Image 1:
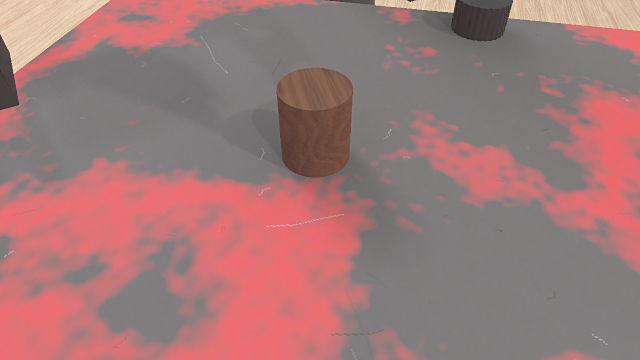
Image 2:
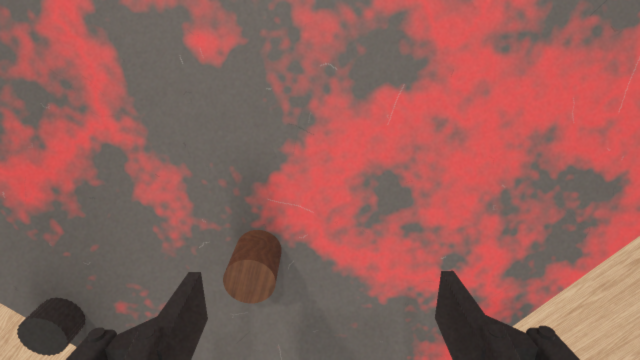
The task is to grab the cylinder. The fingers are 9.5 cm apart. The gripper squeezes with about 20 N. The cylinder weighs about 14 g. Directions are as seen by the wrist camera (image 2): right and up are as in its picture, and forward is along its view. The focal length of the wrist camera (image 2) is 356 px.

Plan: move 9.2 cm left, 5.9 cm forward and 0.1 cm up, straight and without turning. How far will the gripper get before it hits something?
About 9.3 cm

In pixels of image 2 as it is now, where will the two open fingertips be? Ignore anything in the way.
(78, 260) and (243, 259)

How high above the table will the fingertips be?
2.5 cm

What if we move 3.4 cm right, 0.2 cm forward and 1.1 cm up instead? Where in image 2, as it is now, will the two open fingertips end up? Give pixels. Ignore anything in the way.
(288, 268) and (519, 267)

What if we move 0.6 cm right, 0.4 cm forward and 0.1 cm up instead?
(221, 290) and (448, 289)
